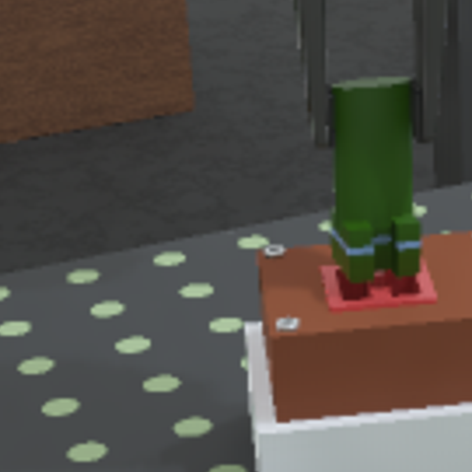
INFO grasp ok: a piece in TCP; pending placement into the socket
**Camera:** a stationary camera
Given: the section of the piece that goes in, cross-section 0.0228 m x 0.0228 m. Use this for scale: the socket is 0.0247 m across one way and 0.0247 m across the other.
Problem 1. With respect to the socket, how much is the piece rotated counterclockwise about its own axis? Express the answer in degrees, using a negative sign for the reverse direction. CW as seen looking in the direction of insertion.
+9

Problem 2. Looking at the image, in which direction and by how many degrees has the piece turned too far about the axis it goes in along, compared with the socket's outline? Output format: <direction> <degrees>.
counterclockwise 9

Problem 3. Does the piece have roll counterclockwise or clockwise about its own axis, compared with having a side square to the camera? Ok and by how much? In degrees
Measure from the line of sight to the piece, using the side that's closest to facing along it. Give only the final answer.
15 deg counterclockwise

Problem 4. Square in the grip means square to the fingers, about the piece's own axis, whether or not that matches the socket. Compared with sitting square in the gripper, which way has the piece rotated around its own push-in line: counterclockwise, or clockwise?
It has rotated counterclockwise, by 9 degrees.

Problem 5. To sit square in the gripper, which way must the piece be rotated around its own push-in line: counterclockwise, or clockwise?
It must be rotated clockwise, by 9 degrees.

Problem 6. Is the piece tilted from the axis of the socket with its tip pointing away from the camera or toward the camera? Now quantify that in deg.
2 deg toward

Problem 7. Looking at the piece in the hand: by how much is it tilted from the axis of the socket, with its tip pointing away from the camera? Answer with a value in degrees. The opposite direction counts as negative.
-2

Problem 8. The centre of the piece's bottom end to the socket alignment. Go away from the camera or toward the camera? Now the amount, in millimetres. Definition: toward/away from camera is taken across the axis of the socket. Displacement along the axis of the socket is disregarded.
Unclear from this view: somewhere between 9 mm toward and 3 mm away. A closer look or another angle would help.

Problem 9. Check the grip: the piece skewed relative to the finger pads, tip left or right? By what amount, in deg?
0 deg
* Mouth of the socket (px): [377, 281]
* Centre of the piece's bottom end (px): [376, 267]
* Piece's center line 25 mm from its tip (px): [374, 191]
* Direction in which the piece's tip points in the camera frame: [0.01, 0.96, 0.27]
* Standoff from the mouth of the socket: 4 mm
